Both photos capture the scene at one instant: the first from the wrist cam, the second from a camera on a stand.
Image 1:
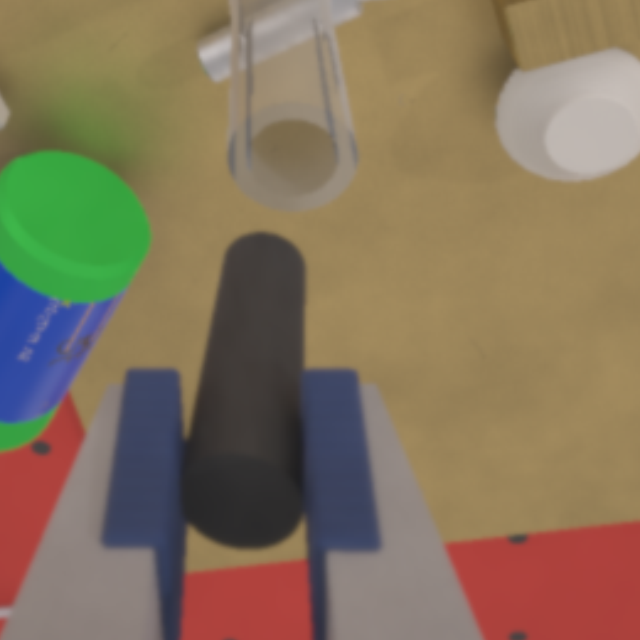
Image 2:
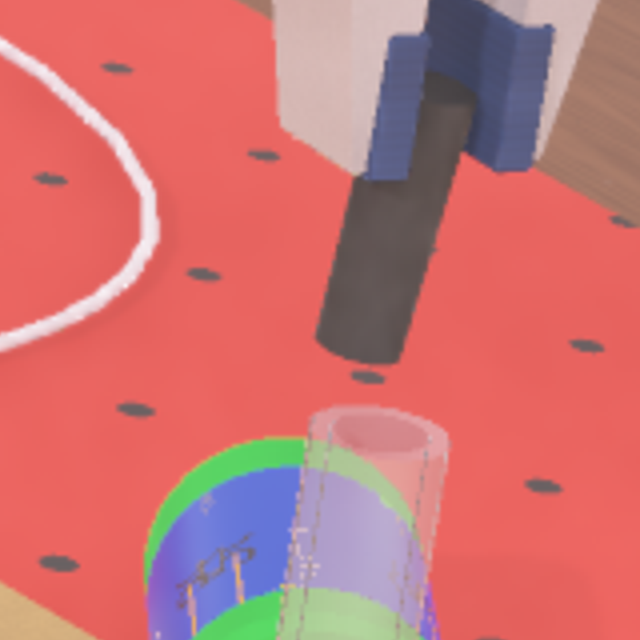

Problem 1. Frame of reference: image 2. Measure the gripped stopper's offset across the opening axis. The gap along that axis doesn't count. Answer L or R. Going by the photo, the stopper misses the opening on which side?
L

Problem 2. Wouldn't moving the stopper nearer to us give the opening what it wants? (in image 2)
Yes

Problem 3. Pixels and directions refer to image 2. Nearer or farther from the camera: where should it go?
nearer
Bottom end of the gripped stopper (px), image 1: [264, 266]
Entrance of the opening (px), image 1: [292, 158]
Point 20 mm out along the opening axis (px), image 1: [301, 269]
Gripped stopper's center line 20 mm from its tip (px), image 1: [251, 391]
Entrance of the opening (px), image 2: [379, 432]
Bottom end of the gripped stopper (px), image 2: [357, 346]
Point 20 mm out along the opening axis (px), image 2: [405, 272]
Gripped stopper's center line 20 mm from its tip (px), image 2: [400, 190]
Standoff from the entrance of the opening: 5 mm
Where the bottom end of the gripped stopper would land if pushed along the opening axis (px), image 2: [351, 389]
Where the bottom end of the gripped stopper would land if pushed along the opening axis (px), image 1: [263, 237]

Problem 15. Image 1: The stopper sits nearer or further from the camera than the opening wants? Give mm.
Further, 12 mm.

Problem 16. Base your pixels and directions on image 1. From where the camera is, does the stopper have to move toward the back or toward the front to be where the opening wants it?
front
